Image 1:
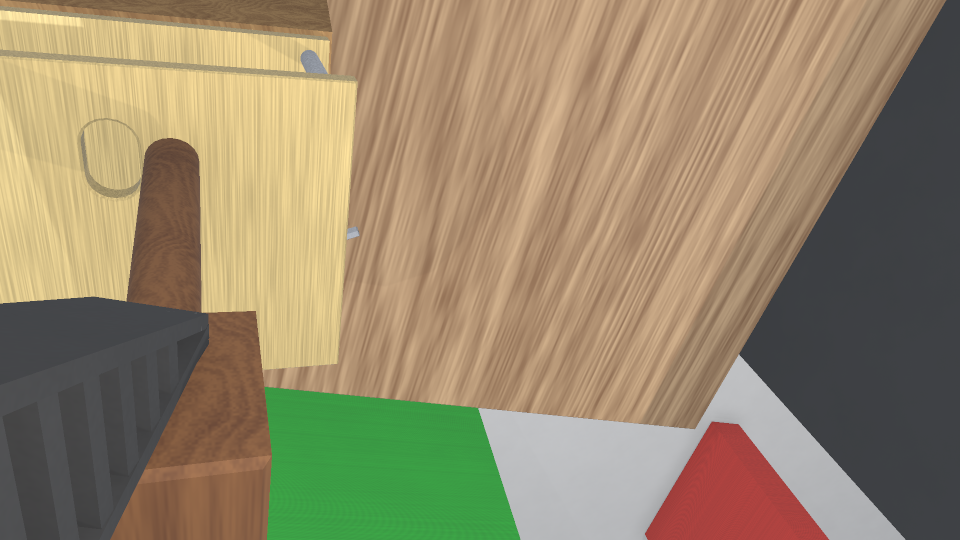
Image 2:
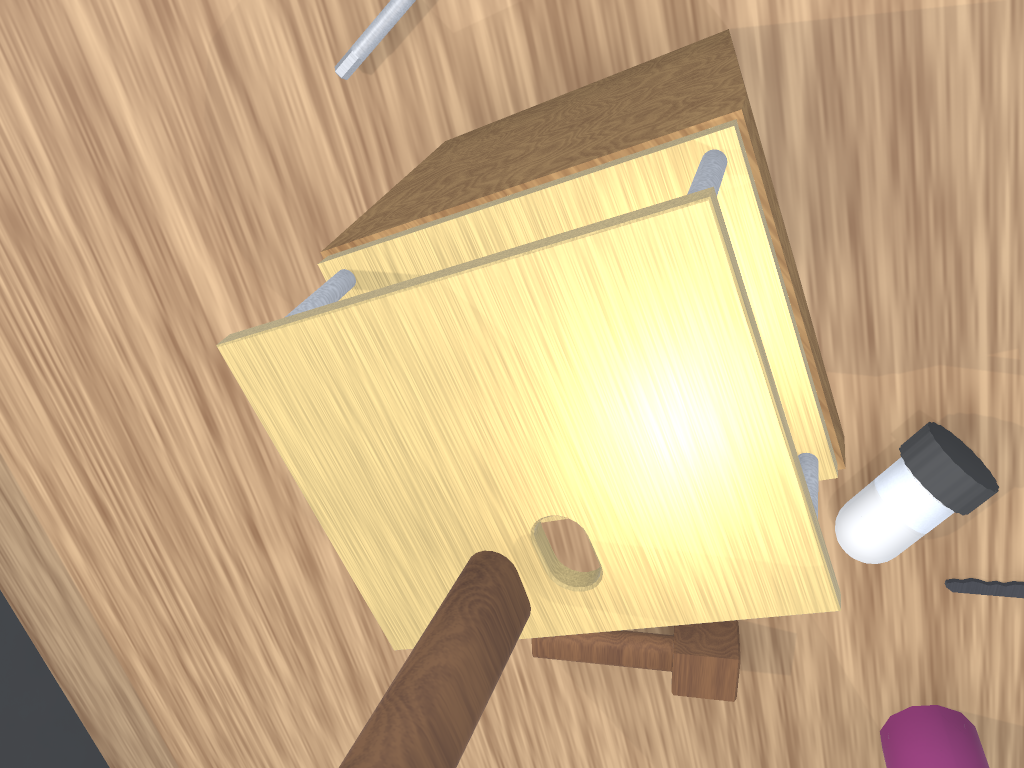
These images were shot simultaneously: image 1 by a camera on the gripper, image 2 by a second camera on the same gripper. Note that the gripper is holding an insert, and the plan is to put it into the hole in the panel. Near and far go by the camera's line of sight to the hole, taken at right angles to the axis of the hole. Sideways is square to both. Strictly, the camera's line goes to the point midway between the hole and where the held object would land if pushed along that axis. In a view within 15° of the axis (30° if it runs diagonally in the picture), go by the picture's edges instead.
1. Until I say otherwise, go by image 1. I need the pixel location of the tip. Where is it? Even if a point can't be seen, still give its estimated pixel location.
x=172, y=175

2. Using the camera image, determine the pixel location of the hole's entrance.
x=111, y=161

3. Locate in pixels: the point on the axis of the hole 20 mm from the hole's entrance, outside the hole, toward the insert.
x=100, y=198

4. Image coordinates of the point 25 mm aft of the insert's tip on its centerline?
x=169, y=236

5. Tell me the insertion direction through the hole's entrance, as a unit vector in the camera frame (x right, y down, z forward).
[-0.33, -0.50, 0.80]

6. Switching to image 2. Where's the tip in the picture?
x=499, y=587

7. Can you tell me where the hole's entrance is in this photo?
x=566, y=554

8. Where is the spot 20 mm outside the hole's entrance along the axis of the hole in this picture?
x=539, y=626

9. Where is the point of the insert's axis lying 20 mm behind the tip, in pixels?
x=462, y=655

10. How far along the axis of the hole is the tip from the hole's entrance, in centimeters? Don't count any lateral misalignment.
0.8 cm

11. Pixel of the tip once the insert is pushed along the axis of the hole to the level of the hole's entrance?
x=511, y=561

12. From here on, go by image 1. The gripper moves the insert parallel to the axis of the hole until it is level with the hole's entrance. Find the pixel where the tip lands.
x=174, y=162

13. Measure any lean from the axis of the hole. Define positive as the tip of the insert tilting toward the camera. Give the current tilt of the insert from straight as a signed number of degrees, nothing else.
4.8

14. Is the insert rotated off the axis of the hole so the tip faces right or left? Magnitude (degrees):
left, 1.3°

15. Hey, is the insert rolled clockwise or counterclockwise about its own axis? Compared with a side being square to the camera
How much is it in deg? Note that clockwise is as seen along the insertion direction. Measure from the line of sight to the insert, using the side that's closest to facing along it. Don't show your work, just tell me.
counterclockwise, 4.4°

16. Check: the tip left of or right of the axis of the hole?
right
